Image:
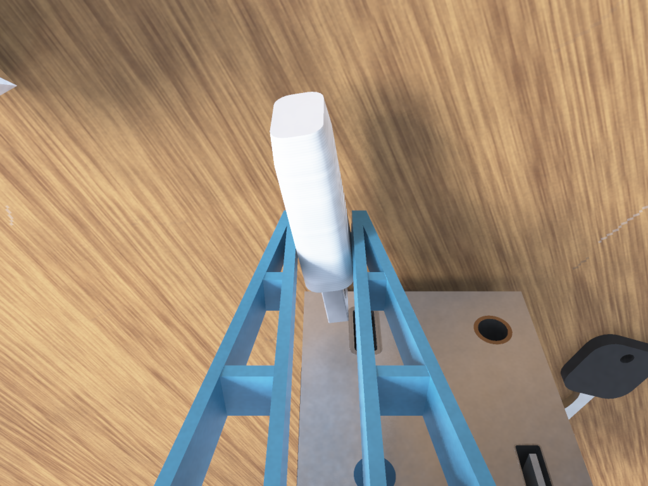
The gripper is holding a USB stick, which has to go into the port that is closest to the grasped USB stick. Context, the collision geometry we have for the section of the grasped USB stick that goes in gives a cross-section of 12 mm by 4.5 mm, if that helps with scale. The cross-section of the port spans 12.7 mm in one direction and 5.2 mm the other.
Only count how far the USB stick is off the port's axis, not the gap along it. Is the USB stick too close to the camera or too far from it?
Too close
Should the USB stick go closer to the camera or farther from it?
Farther
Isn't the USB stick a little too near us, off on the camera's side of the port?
Yes
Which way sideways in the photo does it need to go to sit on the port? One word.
right
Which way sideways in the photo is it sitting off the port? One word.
left
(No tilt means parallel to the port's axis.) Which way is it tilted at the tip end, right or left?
right
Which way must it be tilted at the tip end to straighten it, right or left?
left
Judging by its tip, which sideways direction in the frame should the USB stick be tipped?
Left
